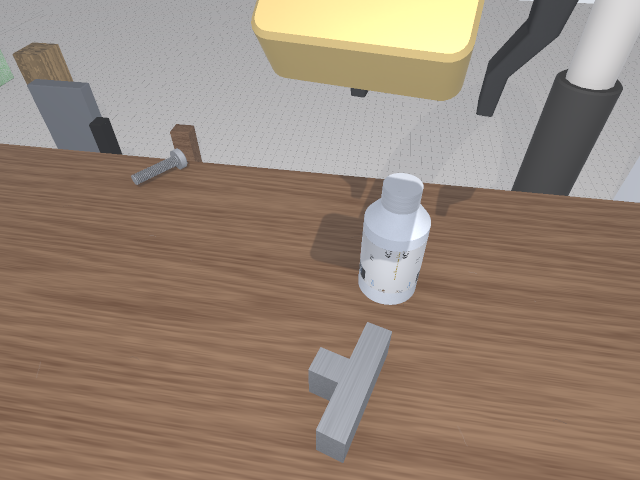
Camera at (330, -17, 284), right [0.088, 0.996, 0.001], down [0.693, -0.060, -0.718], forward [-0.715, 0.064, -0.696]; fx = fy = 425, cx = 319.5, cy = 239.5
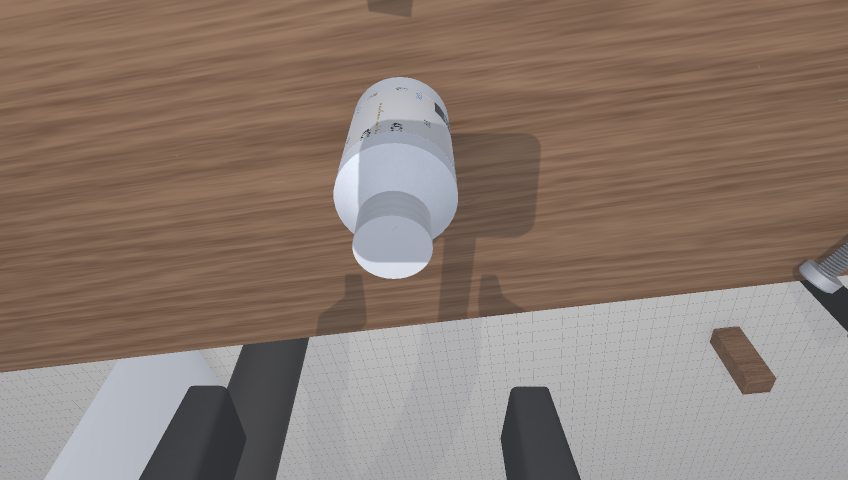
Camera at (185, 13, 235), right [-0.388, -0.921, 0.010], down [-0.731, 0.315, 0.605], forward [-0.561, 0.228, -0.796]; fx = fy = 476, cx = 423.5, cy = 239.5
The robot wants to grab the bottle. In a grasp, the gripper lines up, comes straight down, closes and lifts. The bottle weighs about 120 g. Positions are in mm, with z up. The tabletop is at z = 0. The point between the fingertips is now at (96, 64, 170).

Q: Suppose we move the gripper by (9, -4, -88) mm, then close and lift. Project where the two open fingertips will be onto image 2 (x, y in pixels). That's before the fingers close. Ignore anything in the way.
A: (302, 188) and (473, 189)

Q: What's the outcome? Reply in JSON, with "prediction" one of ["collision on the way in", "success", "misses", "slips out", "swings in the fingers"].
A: {"prediction": "success"}

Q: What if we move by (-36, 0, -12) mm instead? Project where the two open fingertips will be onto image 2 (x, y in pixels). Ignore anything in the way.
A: (321, 441) and (533, 441)

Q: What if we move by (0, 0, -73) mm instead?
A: (298, 234) and (476, 235)

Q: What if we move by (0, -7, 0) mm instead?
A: (261, 408) and (532, 409)

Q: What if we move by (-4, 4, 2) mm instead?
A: (233, 434) and (495, 434)
